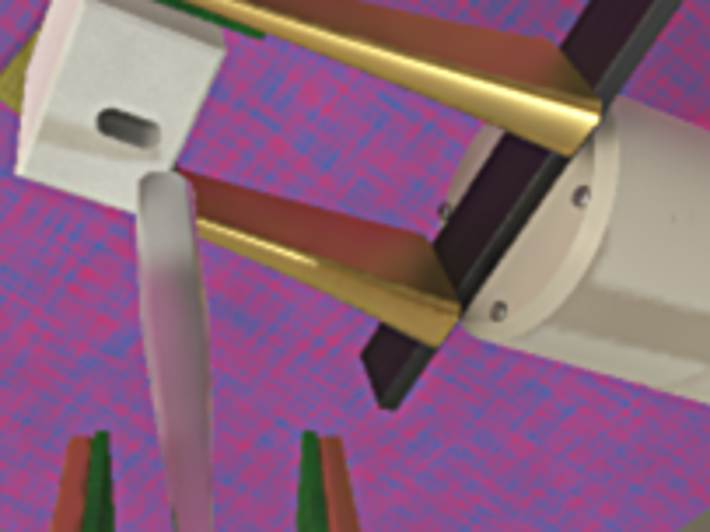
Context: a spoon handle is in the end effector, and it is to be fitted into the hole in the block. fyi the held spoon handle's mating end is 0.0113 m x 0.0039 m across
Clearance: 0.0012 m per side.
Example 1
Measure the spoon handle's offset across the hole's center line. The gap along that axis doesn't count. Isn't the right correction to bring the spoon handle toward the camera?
Yes
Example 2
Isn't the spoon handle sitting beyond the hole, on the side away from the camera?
Yes
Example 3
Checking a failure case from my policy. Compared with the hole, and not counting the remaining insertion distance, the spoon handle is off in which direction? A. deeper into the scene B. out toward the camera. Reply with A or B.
A
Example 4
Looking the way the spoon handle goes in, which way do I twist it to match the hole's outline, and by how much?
Clockwise, 19°
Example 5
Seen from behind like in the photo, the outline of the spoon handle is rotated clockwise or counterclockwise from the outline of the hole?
counterclockwise
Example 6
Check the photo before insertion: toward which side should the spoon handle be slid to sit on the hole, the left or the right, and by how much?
The left, 5.8 mm
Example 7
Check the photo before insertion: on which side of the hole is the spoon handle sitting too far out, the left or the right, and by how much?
The right, 5.8 mm
